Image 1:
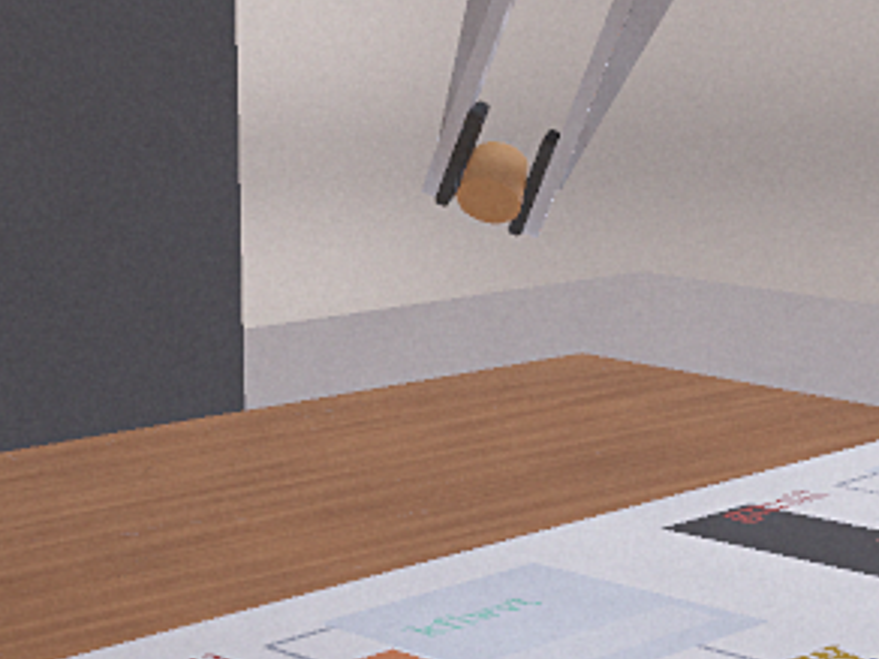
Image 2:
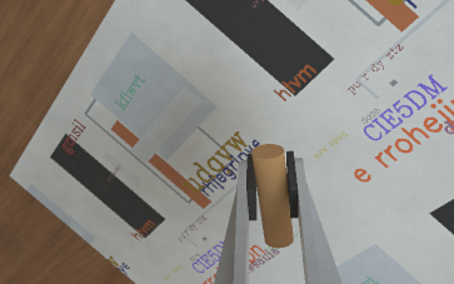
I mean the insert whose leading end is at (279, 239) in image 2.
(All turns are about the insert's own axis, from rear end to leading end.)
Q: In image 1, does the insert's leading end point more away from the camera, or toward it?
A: Toward
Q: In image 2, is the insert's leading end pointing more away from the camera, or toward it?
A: Away
